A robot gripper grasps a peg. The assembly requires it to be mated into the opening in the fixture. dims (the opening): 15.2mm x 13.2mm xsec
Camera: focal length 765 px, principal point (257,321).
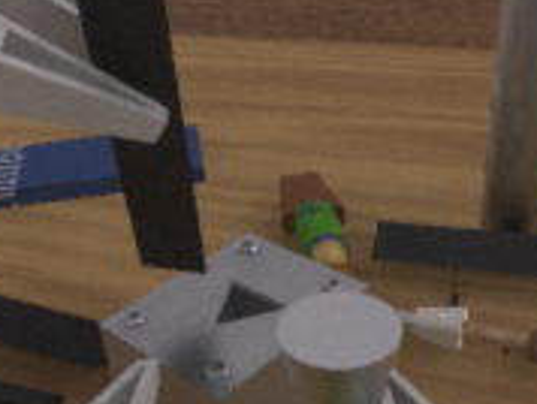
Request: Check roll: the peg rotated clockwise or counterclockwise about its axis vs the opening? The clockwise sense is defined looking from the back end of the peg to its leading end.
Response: Clockwise
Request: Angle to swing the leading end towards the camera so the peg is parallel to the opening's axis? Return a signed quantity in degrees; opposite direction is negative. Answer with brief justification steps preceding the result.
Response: If it were straight, the peg would be seen about 58° from end-on
It's seen about 46° from end-on
Its back end leans 58 - 46 = 12° towards the camera, so its leading end points away from the camera
So: 12
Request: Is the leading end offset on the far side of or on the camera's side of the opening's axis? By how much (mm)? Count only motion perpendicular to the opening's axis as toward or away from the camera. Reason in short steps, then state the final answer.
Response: Leading end at (180,257), opening at (242,303)
Gap along the axis ≈ 11.7 mm
Pushed straight in, it lands at (187,302)
Its miss has a component of 8.1 px away from the camera
Scale that way ≈ 2.75 px/mm
Offset = 8.1 / 2.75 = 2.9 mm
So: Far side, 2.9 mm
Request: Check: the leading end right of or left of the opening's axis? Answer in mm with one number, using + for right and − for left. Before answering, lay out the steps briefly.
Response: Leading end at (180,257), opening at (242,303)
Gap along the axis ≈ 11.7 mm
Pushed straight in, it lands at (187,302)
Its miss has a component of 54.3 px left
Scale that way ≈ 4.67 px/mm
Offset = 54.3 / 4.67 = 11.6 mm
So: -11.6
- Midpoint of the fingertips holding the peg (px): (163,99)
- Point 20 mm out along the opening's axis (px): (233,222)
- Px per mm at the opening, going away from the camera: 2.8
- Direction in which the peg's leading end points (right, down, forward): [0.06, 0.65, 0.76]
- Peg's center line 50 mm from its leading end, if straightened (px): (138,5)
